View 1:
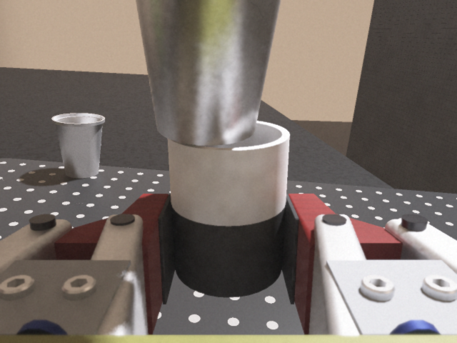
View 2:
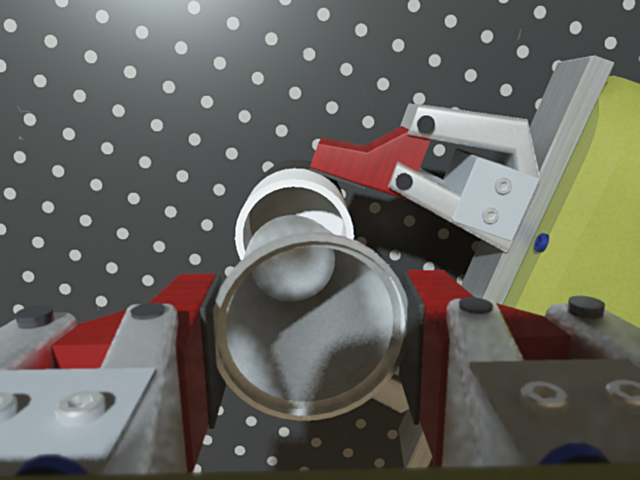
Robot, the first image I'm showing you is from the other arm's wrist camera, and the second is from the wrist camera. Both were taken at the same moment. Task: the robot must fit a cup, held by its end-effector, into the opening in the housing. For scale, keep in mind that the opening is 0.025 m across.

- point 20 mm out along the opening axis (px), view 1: [228, 41]
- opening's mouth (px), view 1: [228, 132]
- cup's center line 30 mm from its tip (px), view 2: [306, 309]
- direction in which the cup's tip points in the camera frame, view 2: [-0.14, -0.27, 0.95]
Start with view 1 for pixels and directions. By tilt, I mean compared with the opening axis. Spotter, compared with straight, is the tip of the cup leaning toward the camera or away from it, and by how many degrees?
Away from the camera, 6°
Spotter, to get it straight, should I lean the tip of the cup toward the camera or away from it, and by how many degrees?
Toward the camera, 6°
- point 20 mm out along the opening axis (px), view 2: [292, 264]
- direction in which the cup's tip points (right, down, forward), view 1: [-0.04, 0.89, 0.45]
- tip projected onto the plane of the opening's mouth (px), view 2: [292, 258]
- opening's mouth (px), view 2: [294, 237]
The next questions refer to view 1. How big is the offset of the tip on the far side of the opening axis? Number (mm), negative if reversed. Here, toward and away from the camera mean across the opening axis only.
-1.0
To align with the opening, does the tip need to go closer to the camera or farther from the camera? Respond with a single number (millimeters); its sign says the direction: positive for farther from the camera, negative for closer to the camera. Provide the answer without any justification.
1.0
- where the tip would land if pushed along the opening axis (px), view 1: [206, 133]
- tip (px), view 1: [206, 126]
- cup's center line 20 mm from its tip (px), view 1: [207, 34]
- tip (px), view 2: [292, 260]
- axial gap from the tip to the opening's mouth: 1.6 mm
